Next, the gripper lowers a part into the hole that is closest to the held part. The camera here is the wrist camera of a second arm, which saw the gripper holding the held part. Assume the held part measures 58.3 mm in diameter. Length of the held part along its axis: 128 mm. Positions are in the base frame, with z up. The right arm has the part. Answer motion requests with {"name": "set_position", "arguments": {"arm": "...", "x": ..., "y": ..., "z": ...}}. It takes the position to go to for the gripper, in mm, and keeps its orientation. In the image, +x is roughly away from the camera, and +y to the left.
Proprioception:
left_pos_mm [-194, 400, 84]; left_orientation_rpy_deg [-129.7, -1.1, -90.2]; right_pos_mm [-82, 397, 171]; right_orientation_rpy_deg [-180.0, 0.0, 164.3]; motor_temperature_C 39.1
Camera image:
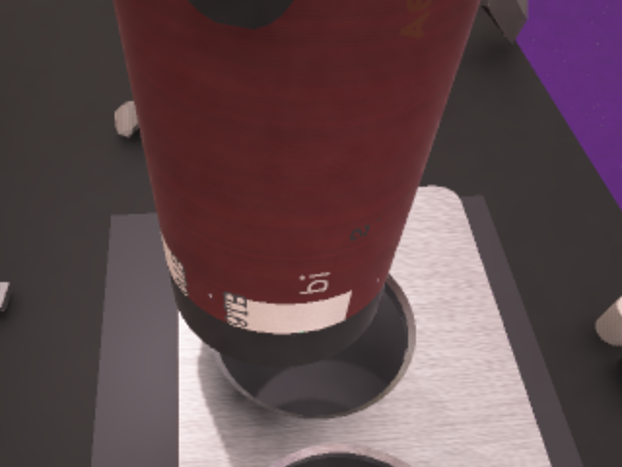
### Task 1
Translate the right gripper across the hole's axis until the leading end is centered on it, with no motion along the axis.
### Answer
{"name": "set_position", "arguments": {"arm": "right", "x": -80, "y": 385, "z": 171}}

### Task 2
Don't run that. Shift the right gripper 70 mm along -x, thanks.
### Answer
{"name": "set_position", "arguments": {"arm": "right", "x": -152, "y": 397, "z": 171}}
